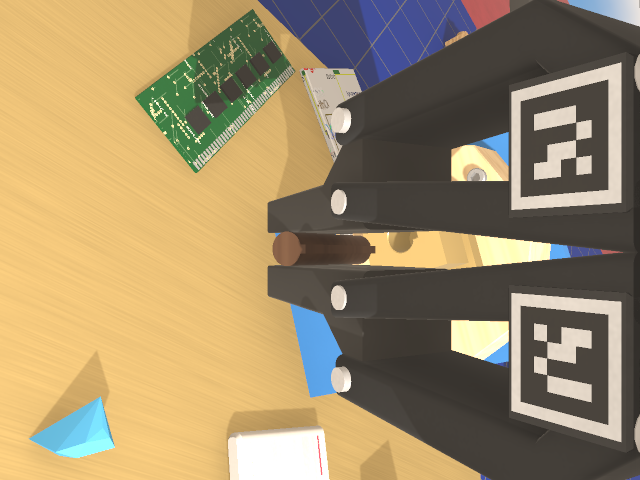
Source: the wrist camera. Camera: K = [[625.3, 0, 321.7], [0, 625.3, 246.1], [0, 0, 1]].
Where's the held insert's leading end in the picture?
(358, 249)
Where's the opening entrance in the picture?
(400, 237)
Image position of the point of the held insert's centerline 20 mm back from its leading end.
(319, 249)
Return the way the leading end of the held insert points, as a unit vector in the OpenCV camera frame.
[0.52, 0.01, 0.86]
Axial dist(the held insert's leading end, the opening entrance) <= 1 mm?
no
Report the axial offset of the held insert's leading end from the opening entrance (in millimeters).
22.0
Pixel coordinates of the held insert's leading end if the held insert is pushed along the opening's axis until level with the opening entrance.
(402, 249)
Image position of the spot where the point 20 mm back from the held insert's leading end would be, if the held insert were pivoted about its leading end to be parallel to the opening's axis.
(309, 250)
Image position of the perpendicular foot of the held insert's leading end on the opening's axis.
(356, 236)
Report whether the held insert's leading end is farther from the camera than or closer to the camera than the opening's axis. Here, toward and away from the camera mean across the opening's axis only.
closer
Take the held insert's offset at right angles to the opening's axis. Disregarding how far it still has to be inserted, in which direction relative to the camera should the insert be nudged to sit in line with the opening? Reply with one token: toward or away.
away
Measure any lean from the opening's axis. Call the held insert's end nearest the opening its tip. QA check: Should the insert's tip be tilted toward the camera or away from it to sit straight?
The tip should be tilted 8° toward the camera.
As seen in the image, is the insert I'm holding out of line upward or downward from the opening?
downward
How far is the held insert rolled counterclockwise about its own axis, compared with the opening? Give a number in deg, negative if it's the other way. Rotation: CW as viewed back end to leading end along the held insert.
-16
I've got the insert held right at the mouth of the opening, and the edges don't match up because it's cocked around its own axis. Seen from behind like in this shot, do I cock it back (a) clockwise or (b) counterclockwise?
b
